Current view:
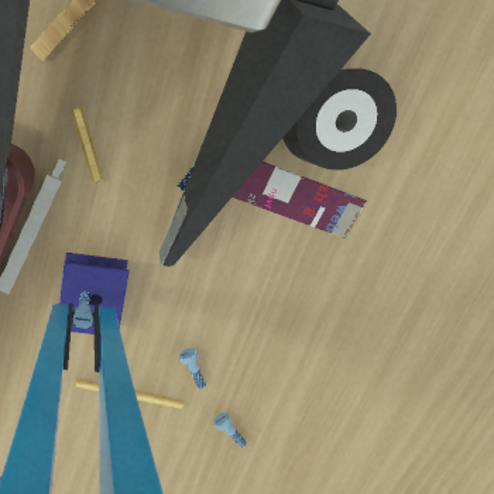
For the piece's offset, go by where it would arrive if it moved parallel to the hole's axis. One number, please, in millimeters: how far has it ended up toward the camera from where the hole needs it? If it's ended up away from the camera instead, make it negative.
+4.3 mm
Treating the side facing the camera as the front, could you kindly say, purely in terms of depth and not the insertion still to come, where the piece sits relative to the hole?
In front of it
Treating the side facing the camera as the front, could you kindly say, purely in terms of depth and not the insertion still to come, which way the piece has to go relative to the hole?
Toward the back
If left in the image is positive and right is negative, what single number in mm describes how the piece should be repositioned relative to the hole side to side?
-4.9 mm
